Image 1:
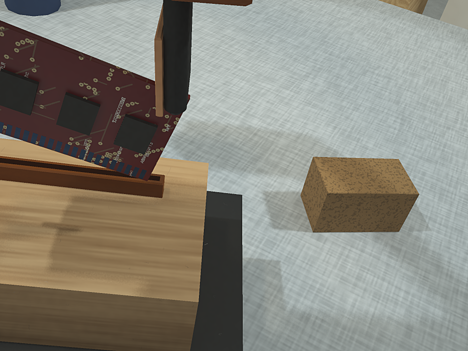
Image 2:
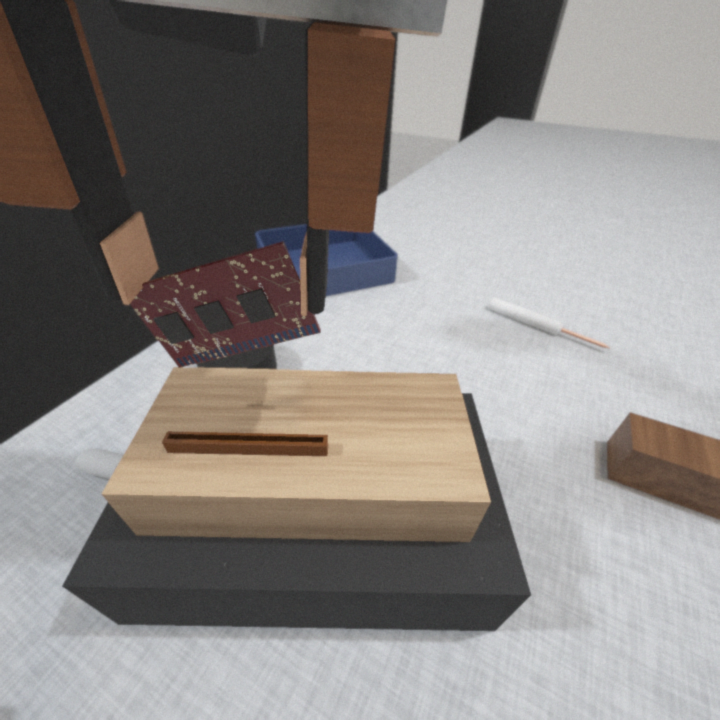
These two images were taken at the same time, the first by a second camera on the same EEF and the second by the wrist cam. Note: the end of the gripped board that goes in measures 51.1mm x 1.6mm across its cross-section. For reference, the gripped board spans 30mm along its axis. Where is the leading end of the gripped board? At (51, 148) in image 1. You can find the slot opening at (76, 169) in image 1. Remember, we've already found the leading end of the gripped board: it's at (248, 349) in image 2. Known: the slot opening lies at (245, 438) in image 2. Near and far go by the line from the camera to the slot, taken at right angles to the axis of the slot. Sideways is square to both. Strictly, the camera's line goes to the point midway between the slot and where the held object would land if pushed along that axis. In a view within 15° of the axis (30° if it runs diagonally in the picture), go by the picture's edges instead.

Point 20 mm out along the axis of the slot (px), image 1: (72, 116)
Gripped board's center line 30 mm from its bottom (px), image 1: (79, 54)
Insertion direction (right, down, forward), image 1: [-0.15, 0.74, 0.65]
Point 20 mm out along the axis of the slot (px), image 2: (233, 397)
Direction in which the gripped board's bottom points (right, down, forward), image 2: [0.28, 0.76, 0.59]
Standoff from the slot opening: 22.9 mm
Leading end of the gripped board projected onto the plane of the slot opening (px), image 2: (259, 397)
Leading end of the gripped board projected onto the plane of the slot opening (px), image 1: (58, 211)

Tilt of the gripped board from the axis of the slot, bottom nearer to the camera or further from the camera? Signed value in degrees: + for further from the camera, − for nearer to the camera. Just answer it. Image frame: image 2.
-10.1

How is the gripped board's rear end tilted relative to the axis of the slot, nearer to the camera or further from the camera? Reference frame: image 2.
Further

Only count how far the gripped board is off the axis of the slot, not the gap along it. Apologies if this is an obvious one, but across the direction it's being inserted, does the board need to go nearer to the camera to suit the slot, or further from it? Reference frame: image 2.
nearer

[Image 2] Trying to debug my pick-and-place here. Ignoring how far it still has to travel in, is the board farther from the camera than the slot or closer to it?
Farther

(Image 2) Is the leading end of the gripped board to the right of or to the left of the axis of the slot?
Right

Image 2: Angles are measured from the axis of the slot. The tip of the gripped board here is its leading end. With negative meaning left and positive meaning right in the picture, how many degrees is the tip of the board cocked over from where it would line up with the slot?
14.8°
